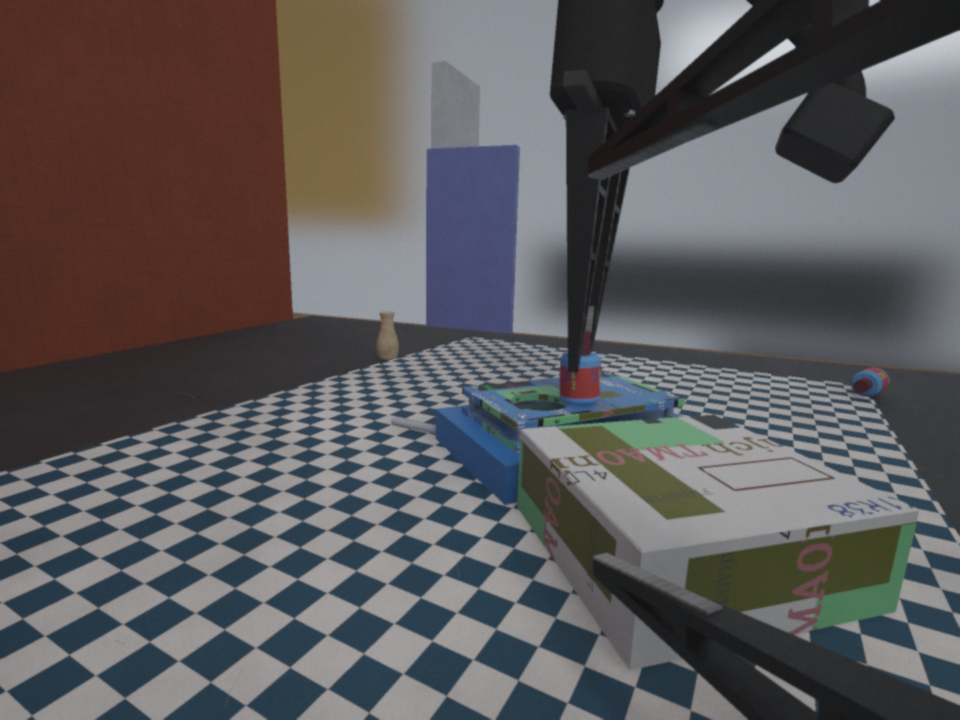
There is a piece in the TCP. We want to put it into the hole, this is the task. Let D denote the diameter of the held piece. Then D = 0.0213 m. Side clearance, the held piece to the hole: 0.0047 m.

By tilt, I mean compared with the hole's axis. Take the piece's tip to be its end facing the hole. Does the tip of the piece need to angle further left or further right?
Further left

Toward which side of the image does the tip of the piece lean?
Right

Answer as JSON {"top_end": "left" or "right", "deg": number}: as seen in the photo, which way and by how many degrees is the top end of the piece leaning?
{"top_end": "left", "deg": 3}

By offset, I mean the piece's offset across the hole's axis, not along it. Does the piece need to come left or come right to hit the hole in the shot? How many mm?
Left, 21.1 mm

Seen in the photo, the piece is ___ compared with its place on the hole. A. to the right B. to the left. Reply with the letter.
A

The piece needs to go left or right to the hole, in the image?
Left

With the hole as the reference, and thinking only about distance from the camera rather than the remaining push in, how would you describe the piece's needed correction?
Closer to the camera

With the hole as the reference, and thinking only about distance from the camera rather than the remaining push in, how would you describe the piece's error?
Further from the camera than the target

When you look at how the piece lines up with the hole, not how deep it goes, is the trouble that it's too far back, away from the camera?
Yes
